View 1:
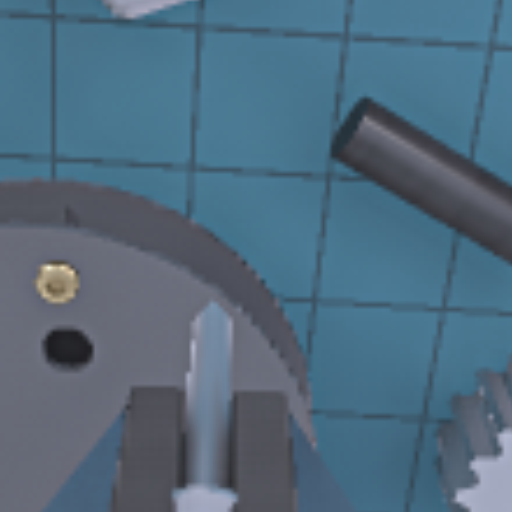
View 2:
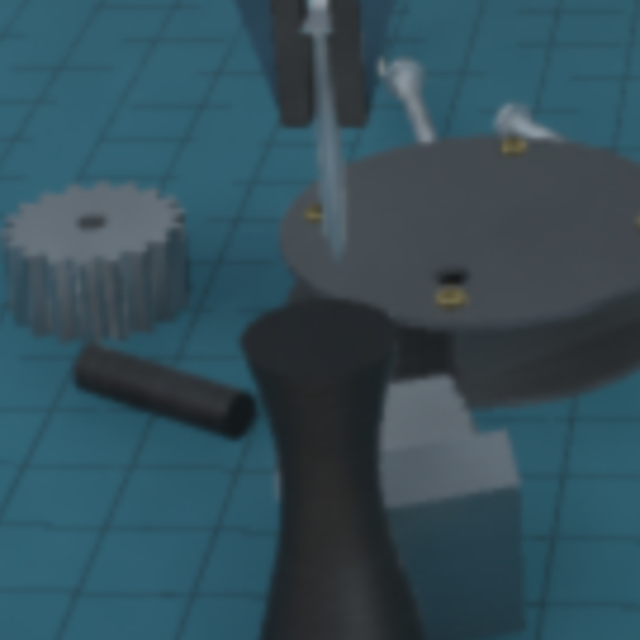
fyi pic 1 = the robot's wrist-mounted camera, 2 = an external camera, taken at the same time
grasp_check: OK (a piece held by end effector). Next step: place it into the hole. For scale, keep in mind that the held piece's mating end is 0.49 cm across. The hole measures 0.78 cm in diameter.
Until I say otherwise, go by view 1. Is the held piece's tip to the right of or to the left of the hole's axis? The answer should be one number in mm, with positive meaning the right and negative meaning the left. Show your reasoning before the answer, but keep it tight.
Tip at (213, 303), hole at (67, 350)
Gap along the axis ≈ 10.5 mm
Pushed straight in, it lands at (214, 271)
Its miss has a component of 131.6 px to the right
Scale that way ≈ 6.86 px/mm
Offset = 131.6 / 6.86 = 19.2 mm
=> 19.2
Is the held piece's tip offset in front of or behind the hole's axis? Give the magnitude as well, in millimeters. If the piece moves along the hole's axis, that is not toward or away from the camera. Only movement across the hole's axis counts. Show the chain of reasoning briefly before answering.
View 1: tip at (213, 303), hole at (67, 350)
View 2: tip at (337, 261), hole at (452, 275)
Let g be the gap along the axis, d the offset away from view 1's camera, and s the offset to the right in view 1
s ≈ 19.2 mm
In view 1 it looks -11.4 mm out along the axis: 0.49 g + 0.87 d - 0.1 s = -11.4
In view 2 it looks 4.0 mm out along the axis: 0.88 g + 0.45 d + 0.12 s = 4.0
Solving: g = 10.5 mm, d = -16.8 mm
=> 16.8 mm in front
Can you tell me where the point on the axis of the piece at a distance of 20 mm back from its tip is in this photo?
(210, 371)
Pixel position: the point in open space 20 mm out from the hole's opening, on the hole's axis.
(47, 421)
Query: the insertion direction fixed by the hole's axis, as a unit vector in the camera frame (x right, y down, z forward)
[0.02, -0.49, 0.87]
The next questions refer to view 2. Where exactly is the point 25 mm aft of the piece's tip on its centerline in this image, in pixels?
(329, 151)
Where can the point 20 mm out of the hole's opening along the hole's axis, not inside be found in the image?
(448, 189)
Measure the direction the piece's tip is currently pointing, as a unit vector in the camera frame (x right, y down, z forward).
[0.02, 0.88, 0.47]
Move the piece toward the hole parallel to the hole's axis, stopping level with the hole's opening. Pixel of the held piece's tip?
(341, 307)
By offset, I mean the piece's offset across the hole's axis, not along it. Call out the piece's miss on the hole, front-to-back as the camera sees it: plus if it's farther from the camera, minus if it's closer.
-10.7 mm
